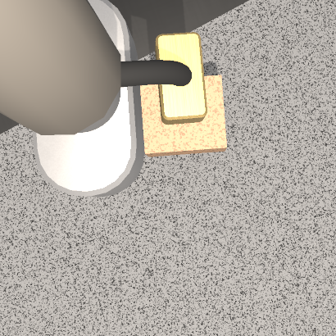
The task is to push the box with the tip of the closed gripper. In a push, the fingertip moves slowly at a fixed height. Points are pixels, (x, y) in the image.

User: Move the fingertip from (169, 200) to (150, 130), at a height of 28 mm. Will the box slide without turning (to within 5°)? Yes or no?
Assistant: No
